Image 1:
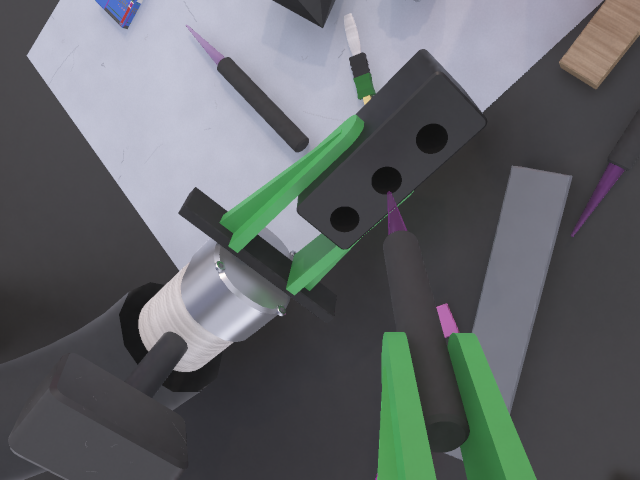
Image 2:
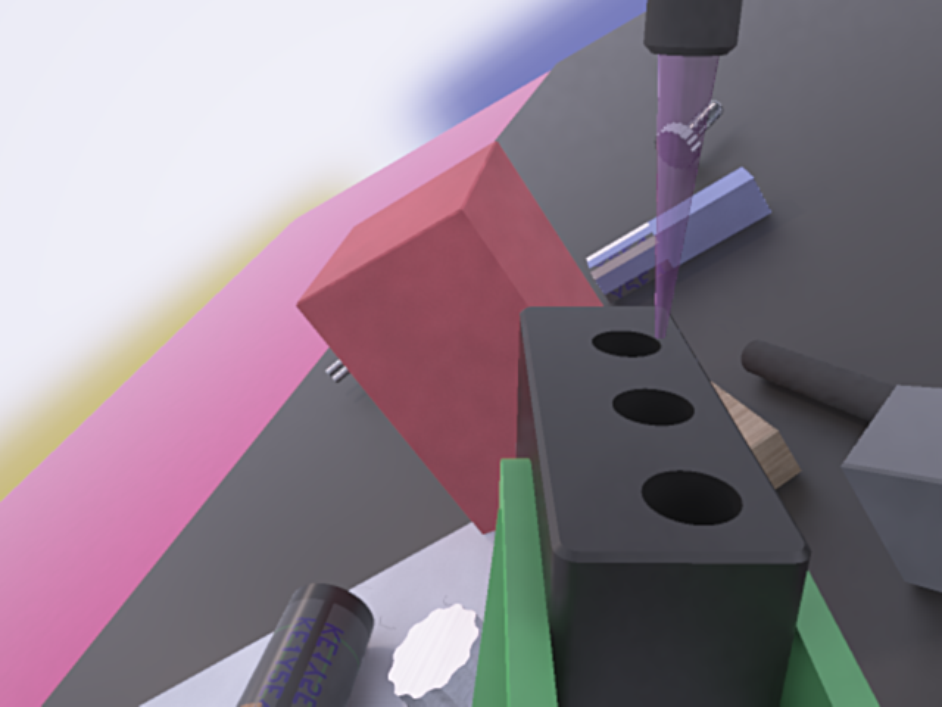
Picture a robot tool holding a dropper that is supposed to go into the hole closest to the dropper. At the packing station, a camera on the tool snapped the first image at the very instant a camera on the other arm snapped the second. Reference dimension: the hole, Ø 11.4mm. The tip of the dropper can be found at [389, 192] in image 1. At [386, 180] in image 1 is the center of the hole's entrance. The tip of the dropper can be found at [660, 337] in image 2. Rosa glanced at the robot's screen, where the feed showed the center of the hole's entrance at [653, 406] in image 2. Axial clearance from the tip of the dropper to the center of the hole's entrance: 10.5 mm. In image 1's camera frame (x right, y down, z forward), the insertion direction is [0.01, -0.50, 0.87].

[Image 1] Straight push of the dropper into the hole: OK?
Yes. It's lined up and straight, so slide it straight in.
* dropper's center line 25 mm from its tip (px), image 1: [396, 226]
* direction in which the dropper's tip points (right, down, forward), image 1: [0.01, -0.50, 0.87]
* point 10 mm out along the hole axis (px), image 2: [659, 340]
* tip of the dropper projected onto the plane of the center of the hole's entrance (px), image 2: [653, 406]
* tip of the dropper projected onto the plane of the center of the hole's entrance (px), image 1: [386, 180]
